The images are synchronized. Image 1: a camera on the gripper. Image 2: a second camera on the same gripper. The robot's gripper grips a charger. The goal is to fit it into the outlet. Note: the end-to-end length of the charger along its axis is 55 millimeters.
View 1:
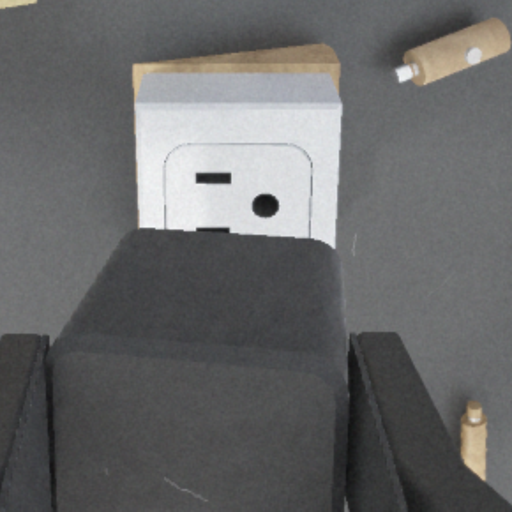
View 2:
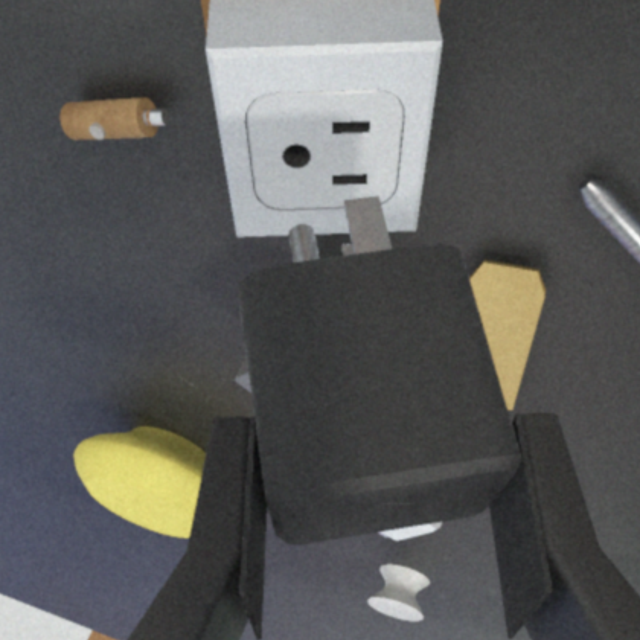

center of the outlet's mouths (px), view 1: (237,205)
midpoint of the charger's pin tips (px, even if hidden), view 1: (237,272)
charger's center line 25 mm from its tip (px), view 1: (220,338)
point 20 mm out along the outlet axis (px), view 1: (239,254)
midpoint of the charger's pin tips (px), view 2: (332,226)
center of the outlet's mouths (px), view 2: (325,155)
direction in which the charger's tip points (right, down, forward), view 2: [-0.16, -0.91, 0.37]
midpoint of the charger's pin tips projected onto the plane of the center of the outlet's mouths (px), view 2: (327,145)
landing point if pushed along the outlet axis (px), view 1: (235,215)
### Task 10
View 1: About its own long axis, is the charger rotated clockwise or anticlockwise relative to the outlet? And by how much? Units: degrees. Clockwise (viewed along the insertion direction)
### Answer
0 deg
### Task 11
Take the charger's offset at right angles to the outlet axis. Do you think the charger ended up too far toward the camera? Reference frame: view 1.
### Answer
No
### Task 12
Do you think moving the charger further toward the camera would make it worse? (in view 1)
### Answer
No
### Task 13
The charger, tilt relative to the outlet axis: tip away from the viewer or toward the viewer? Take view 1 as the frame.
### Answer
away
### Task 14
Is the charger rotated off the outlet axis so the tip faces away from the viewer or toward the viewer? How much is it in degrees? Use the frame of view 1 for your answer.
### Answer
8 deg away
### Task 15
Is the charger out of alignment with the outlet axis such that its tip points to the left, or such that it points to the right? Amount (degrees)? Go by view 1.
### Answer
7 deg right
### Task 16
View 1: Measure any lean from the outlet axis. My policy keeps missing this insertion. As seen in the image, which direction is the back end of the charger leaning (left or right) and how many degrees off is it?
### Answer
Left, 7 degrees
